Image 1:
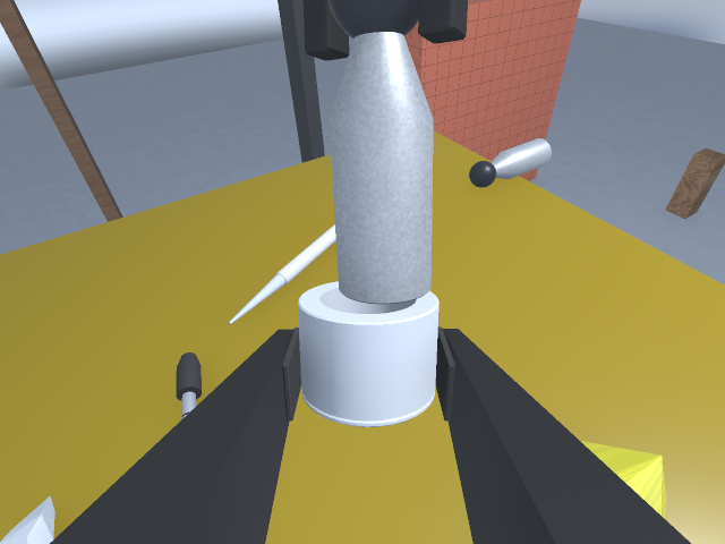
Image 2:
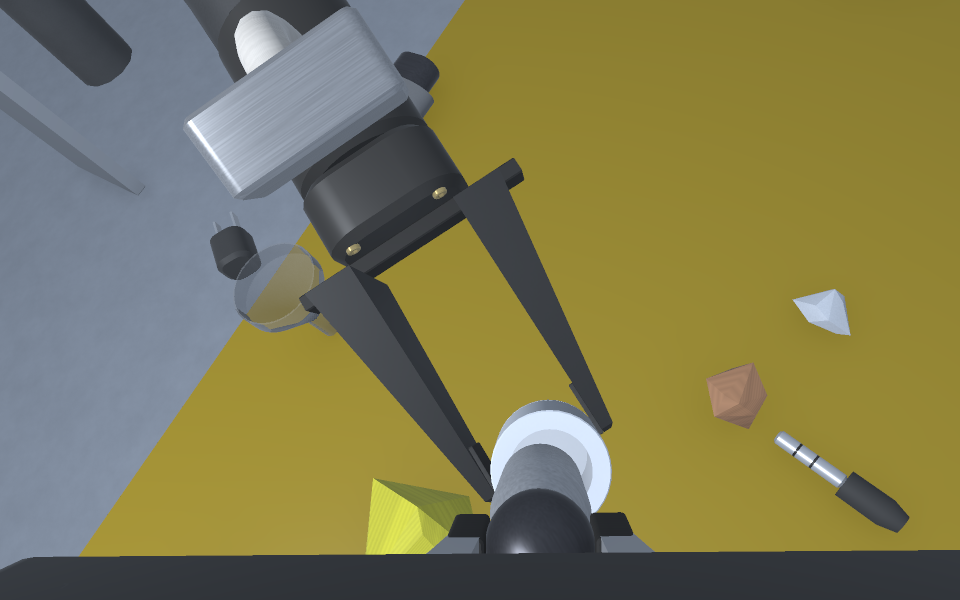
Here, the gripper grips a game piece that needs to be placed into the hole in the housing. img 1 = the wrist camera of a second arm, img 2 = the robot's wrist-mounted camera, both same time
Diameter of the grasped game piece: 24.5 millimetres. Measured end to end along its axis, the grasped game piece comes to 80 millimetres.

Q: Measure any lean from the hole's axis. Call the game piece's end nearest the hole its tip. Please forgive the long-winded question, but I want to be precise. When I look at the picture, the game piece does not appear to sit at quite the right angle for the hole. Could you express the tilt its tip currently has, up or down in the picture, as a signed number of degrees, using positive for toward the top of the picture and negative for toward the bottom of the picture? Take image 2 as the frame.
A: -4.1°
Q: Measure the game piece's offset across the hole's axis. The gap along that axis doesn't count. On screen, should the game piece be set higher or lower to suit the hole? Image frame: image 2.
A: higher
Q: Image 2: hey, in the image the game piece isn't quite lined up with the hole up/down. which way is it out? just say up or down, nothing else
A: down
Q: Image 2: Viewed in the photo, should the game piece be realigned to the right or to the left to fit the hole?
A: Right
